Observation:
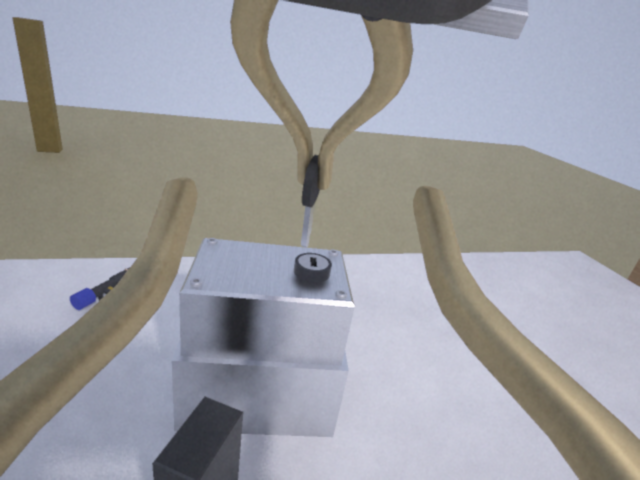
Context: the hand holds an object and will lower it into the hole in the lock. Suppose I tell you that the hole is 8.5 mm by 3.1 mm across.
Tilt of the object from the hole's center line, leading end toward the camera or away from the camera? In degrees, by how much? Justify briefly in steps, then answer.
If it were straight, the object would be seen about 62° from end-on
It's seen about 52° from end-on
Its tail end leans 62 - 52 = 10° toward the camera, so its leading end points away from the camera
So: 10 deg away

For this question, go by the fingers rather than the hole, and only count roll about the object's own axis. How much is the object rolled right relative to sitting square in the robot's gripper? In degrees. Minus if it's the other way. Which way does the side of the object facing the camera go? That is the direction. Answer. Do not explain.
0

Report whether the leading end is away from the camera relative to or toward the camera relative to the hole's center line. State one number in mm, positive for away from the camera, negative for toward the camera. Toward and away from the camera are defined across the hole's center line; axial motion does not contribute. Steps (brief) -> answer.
Leading end at [305, 245], hole at [313, 262]
Gap along the axis ≈ 7.4 mm
Pushed straight in, it lands at [303, 259]
Its miss has a component of 0.9 px away from the camera
Scale that way ≈ 1.08 px/mm
Offset = 0.9 / 1.08 = 0.8 mm
So: 0.8

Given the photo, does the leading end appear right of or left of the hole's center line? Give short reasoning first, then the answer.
Leading end at [305, 245], hole at [313, 262]
Gap along the axis ≈ 7.4 mm
Pushed straight in, it lands at [303, 259]
Its miss has a component of 10.5 px left
Scale that way ≈ 2.17 px/mm
Offset = 10.5 / 2.17 = 4.8 mm
So: Left

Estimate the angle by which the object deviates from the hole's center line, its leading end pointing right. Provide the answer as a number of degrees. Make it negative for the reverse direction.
0

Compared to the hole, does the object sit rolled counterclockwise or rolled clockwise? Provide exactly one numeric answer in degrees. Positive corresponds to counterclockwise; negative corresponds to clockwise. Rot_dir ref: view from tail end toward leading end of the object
-17

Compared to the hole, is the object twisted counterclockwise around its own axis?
No

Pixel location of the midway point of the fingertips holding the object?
[314, 183]

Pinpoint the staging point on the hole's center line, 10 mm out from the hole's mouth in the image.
[316, 242]

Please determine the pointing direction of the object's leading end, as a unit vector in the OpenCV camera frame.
[-0.12, 0.79, 0.60]

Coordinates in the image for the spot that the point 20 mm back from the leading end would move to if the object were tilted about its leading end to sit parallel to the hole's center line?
[311, 204]
